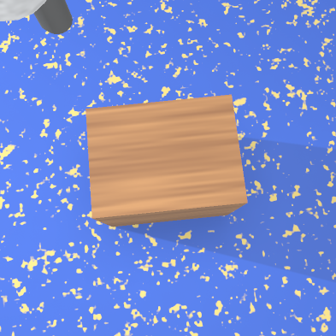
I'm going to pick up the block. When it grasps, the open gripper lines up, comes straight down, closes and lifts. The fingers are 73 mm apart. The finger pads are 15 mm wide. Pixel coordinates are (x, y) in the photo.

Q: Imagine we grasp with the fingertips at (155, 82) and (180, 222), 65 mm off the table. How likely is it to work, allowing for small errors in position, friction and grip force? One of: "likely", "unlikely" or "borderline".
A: unlikely
